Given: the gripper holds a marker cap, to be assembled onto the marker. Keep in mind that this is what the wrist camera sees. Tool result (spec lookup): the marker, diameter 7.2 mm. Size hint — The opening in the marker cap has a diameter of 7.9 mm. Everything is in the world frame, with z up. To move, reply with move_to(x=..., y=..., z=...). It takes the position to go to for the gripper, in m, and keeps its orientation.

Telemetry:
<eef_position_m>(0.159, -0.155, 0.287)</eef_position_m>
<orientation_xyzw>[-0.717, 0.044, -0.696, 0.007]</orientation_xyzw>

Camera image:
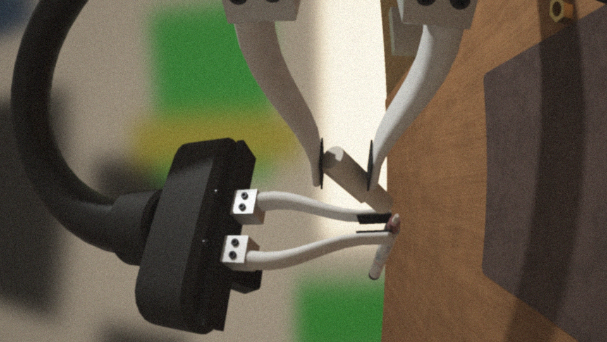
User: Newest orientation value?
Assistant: [-0.717, 0.044, -0.696, 0.007]

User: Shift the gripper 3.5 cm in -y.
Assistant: move_to(x=0.159, y=-0.190, z=0.287)
